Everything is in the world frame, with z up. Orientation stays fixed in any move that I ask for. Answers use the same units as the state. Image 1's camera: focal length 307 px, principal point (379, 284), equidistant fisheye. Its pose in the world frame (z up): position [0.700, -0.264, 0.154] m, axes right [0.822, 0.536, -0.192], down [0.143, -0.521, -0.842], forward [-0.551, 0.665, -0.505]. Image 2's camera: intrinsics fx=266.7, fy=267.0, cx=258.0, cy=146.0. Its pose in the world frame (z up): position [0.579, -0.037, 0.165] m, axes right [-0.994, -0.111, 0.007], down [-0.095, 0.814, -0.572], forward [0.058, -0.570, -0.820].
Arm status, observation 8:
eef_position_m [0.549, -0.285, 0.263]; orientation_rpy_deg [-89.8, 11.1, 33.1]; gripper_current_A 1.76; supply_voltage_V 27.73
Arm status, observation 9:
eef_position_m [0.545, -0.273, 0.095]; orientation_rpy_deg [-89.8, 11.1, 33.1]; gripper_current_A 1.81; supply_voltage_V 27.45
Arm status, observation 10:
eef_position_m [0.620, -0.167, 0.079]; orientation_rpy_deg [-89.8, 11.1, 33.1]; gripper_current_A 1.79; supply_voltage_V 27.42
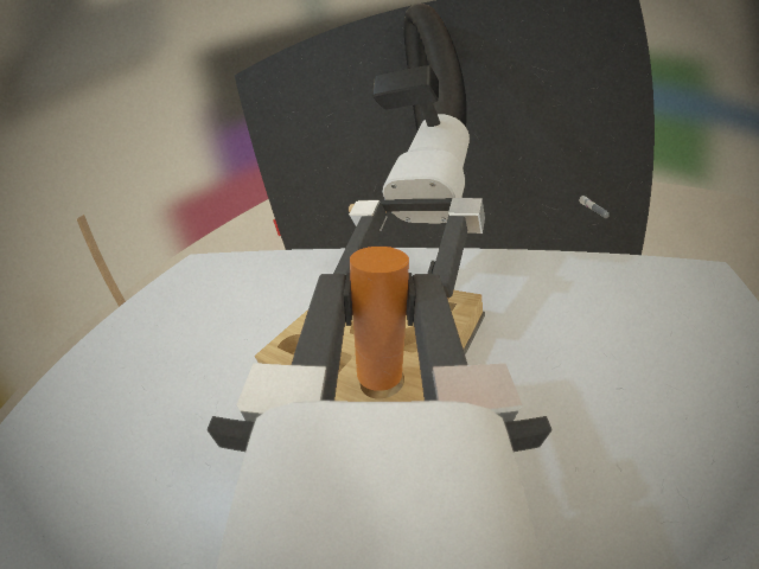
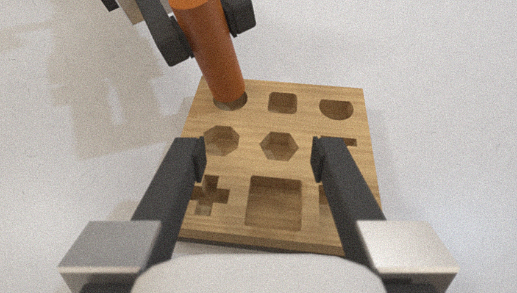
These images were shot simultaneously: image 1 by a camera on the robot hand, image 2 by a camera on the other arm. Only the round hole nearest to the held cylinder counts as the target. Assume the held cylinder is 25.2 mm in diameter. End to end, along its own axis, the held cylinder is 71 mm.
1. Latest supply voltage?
27.42 V

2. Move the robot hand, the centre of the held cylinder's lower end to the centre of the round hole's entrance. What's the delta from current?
[-0.001, 0.001, -0.008]
